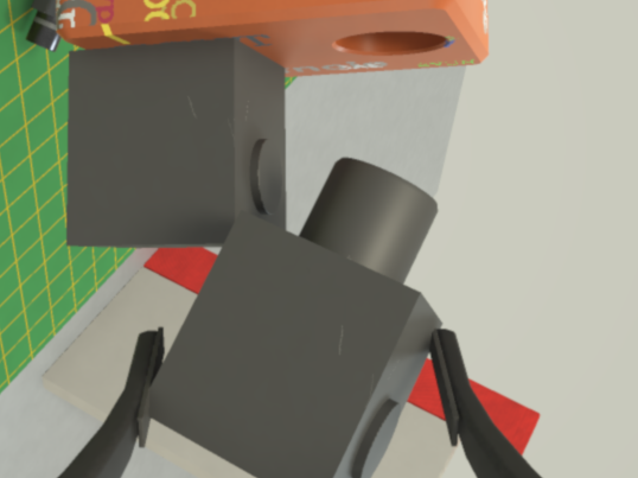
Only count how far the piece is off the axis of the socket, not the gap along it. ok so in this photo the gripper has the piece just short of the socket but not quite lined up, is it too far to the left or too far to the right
too far to the left
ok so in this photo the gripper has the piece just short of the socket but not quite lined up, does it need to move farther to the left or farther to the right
farther to the right
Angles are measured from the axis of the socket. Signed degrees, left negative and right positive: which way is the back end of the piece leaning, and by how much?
-26°
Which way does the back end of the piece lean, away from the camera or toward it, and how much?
Toward the camera, 8 degrees.
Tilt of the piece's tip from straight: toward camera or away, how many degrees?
Away, 8°
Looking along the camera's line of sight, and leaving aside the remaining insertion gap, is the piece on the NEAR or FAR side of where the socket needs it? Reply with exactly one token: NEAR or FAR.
NEAR
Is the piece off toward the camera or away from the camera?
toward the camera
